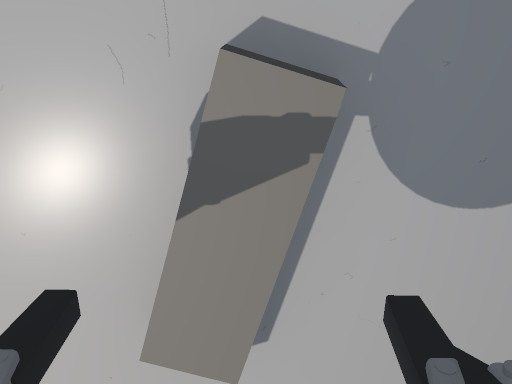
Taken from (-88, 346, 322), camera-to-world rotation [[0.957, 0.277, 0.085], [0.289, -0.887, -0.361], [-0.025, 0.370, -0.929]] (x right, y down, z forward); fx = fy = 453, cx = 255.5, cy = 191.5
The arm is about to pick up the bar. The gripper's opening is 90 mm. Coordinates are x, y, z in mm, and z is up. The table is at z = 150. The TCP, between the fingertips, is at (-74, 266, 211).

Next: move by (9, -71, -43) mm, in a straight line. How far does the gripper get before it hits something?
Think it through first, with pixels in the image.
Path of the gripper's tip: (230, 306) to (215, 380)
Height above the table: 61 mm to 17 mm
Nothing is in the way.
Answer: All the way

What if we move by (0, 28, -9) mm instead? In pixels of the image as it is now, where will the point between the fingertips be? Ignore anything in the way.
(258, 211)

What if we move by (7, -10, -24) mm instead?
(246, 291)

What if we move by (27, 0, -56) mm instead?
(302, 240)
